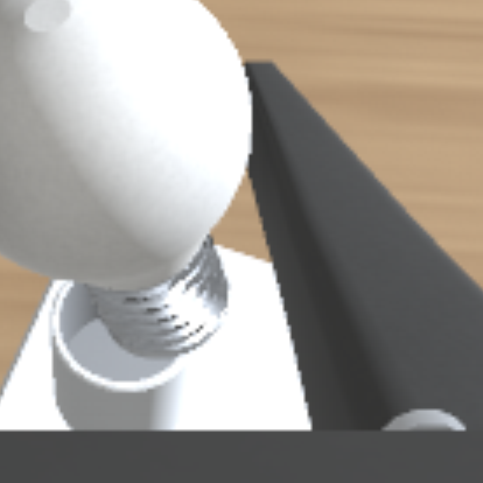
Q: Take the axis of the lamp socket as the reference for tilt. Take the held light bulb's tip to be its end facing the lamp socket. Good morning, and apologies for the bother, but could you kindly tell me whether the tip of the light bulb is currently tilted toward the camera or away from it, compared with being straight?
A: Toward

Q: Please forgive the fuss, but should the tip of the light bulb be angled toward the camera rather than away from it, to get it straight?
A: No

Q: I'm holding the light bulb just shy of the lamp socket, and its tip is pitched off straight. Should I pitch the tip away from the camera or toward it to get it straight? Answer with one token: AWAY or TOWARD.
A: AWAY

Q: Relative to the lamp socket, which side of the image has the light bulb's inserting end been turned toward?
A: Right

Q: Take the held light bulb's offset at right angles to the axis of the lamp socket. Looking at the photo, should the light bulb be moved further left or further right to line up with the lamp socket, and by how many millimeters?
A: Further left, 5 mm

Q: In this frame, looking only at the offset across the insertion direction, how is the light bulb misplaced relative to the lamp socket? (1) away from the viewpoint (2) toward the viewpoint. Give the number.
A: 2

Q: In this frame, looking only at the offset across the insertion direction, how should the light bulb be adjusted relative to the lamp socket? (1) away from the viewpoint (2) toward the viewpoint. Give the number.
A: 1
